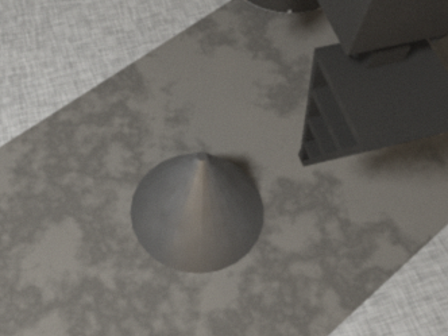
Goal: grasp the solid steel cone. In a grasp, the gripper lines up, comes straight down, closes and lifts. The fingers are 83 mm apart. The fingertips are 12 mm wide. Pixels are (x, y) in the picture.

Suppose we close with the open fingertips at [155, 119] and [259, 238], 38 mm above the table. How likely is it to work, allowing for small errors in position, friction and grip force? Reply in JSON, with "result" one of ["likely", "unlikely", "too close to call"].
{"result": "unlikely"}
